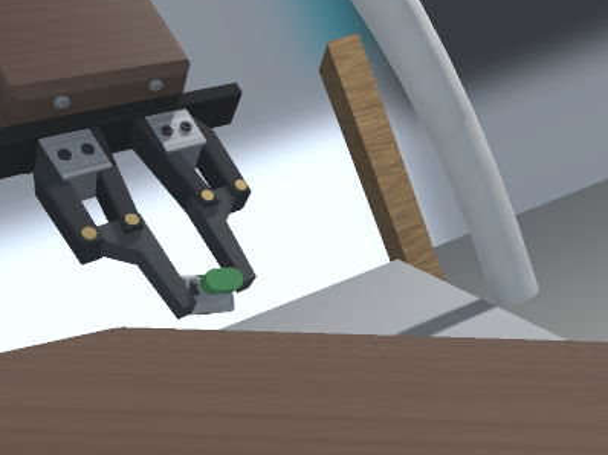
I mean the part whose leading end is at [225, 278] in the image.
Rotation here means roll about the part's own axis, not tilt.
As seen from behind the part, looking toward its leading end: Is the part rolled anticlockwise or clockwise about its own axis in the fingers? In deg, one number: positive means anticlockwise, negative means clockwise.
21
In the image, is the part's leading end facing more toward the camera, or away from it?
Toward
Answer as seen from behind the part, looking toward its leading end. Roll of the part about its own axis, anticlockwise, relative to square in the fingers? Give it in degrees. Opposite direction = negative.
21
